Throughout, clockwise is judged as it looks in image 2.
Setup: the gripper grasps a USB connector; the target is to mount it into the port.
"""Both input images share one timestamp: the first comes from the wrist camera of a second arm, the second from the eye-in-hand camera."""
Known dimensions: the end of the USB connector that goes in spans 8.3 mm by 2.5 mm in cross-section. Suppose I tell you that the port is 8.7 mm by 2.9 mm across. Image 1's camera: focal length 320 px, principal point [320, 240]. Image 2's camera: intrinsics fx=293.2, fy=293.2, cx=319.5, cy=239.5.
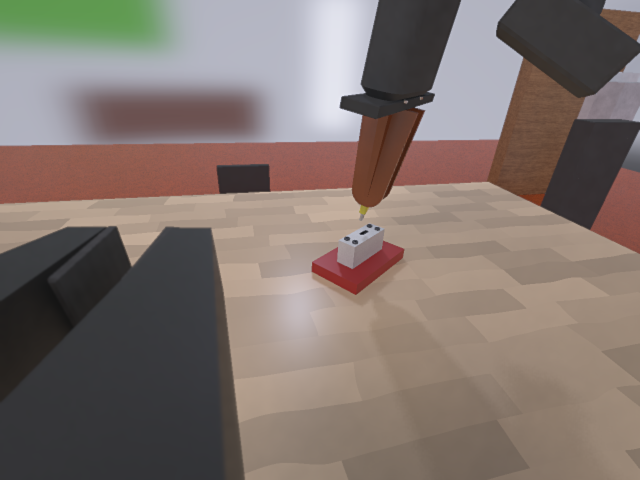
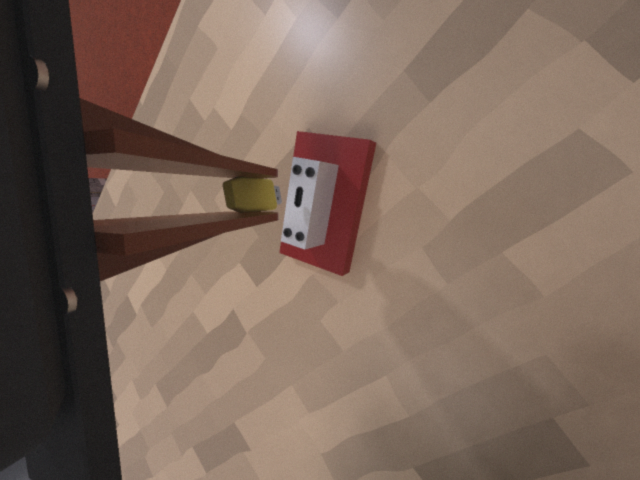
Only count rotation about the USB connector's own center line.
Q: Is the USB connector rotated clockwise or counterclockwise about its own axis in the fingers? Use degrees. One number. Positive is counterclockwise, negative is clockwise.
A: 10
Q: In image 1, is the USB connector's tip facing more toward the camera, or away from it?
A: Away
